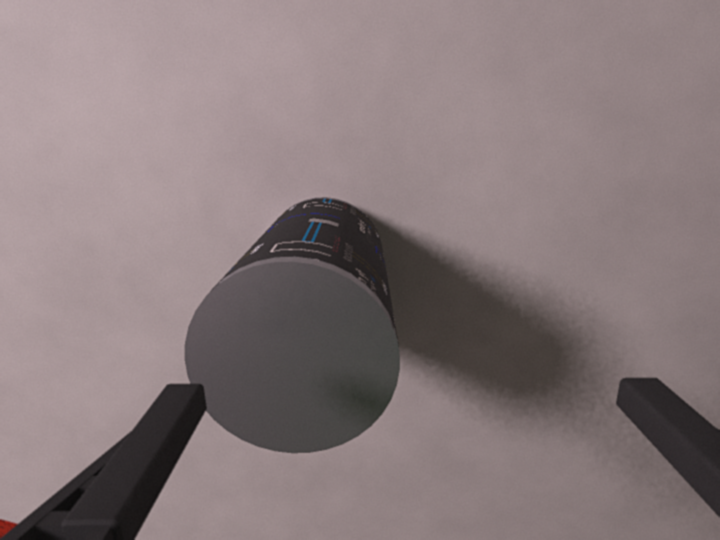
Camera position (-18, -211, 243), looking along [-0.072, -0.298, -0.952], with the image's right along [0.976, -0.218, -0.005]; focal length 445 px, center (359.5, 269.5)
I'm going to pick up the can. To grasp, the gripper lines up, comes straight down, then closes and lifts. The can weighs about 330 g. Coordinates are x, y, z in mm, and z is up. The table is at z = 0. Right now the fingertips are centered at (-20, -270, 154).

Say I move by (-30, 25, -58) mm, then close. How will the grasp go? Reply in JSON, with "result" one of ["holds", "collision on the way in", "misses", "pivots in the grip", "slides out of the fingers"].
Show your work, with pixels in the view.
Open fingertips: (156, 252) and (431, 247)
Their height above the table: 96 mm
Way in: clear.
The fingers overlap it by 26 mm from their tips.
They meet a corner or a slope.
That's too steep for friction to hold.
Answer: {"result": "slides out of the fingers"}

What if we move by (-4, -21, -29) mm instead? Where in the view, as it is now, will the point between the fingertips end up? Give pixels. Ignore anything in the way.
(400, 402)

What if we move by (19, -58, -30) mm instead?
(489, 480)
